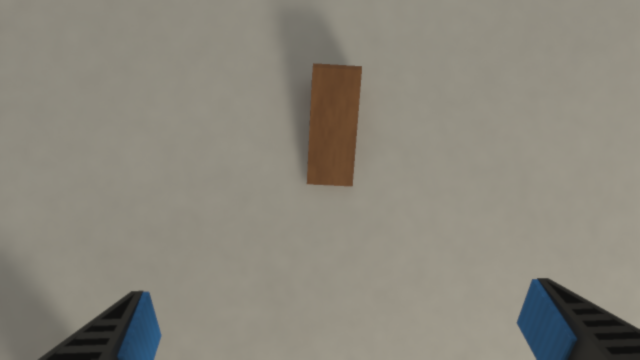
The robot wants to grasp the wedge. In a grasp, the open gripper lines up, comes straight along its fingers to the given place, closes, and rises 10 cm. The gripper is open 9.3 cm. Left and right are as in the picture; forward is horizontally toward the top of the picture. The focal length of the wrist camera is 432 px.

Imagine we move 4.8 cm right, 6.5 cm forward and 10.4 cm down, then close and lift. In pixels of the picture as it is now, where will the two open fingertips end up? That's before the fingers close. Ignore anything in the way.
(325, 128) and (507, 125)

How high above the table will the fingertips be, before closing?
1.0 cm

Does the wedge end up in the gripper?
No
